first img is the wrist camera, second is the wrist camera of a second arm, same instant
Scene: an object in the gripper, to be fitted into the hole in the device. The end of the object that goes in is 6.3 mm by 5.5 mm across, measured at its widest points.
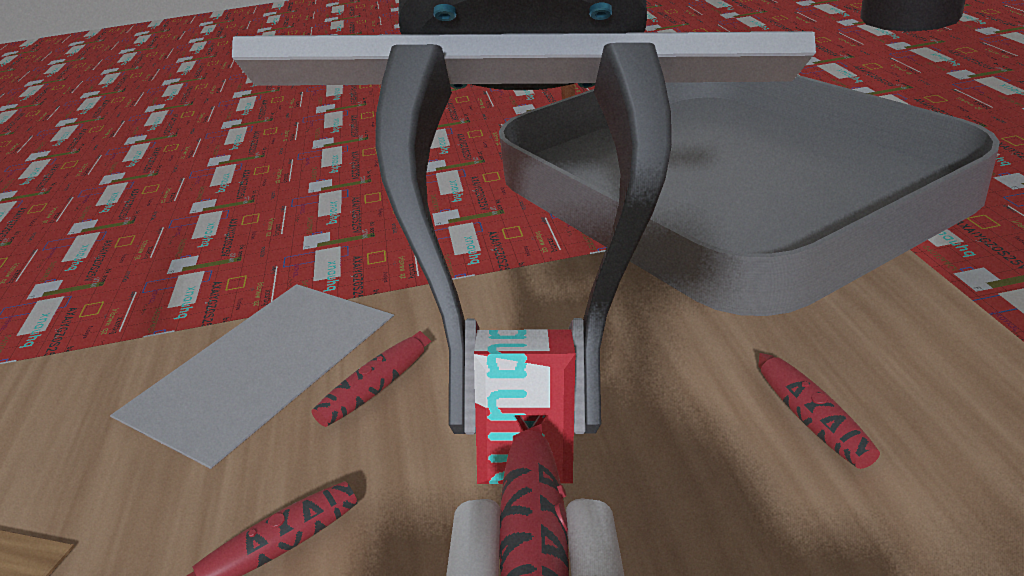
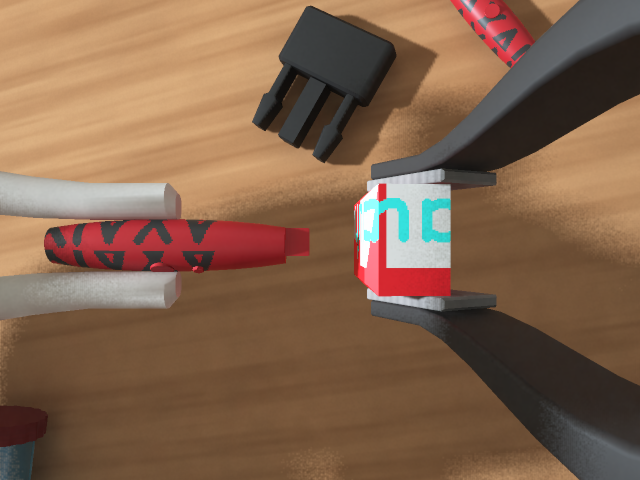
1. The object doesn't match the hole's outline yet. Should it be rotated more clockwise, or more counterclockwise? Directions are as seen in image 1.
It should be rotated more clockwise.

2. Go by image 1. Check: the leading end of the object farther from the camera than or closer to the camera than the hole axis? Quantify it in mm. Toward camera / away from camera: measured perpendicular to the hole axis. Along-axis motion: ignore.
3 mm closer

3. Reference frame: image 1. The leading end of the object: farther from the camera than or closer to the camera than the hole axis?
Closer
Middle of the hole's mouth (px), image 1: (530, 424)
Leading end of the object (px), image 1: (530, 436)
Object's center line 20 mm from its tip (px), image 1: (532, 494)
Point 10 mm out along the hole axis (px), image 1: (530, 448)
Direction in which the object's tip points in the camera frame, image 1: [0.01, -0.33, 0.95]
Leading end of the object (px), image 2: (309, 245)
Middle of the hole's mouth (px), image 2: (358, 245)
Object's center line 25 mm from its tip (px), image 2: (189, 245)
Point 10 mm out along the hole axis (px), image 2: (312, 245)
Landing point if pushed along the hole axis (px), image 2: (359, 245)
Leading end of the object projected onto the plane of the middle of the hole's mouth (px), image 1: (530, 411)
